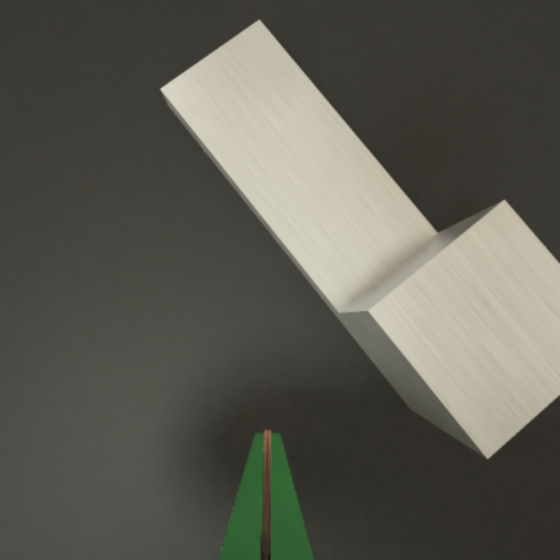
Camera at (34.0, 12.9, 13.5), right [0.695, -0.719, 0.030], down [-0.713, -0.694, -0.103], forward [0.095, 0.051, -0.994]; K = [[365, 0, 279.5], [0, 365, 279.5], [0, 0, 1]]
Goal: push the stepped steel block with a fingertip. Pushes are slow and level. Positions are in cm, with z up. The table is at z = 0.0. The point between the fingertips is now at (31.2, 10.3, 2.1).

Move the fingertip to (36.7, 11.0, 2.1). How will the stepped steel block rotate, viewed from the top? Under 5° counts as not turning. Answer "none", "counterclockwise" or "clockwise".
none

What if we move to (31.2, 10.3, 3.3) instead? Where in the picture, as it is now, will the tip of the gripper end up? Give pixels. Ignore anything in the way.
(266, 462)
